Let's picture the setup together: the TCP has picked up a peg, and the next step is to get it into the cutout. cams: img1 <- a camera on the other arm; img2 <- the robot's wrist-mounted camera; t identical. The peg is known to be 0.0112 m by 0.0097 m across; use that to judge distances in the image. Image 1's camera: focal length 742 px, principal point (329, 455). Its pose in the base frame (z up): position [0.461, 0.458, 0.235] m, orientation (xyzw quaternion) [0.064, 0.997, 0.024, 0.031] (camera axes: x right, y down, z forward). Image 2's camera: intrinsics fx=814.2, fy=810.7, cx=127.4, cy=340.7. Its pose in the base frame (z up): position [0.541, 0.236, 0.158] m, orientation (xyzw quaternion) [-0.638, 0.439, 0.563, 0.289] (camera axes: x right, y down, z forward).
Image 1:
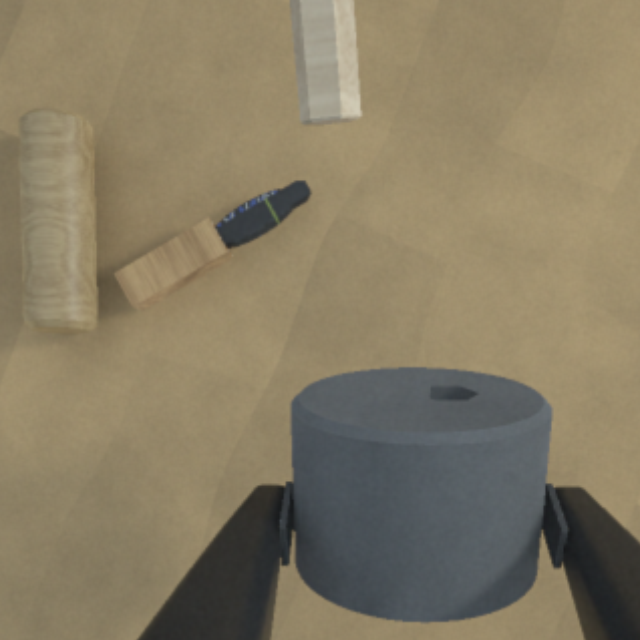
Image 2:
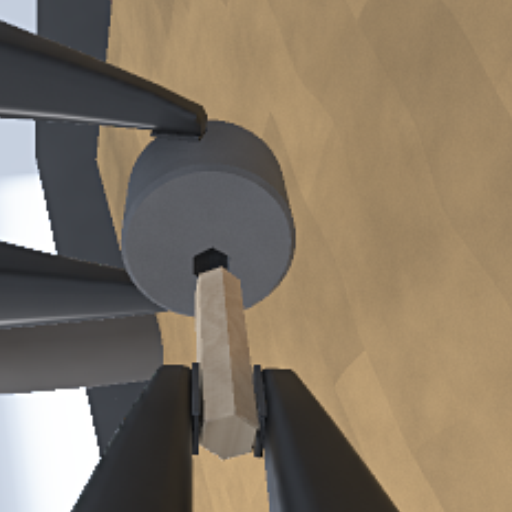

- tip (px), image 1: (330, 121)
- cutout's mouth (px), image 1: (448, 393)
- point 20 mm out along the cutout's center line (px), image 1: (452, 295)
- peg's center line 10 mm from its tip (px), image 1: (326, 60)
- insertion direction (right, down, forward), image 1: [0.01, 0.94, 0.34]
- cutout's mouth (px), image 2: (211, 265)
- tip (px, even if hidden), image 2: (217, 286)
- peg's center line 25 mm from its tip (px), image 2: (221, 340)
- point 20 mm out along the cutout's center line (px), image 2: (213, 300)
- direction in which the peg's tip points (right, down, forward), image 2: [0.06, -0.51, 0.86]
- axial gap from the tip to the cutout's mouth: 51.5 mm
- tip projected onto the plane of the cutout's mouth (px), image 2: (211, 194)
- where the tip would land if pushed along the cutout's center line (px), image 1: (333, 394)
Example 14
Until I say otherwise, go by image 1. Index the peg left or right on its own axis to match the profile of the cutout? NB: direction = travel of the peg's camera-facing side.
right
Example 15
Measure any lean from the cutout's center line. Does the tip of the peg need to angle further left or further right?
Further left
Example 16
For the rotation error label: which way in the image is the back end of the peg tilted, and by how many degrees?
Left, 4°
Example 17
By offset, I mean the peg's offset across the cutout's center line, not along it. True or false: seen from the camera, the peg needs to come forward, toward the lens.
False
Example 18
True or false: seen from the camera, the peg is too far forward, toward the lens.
True
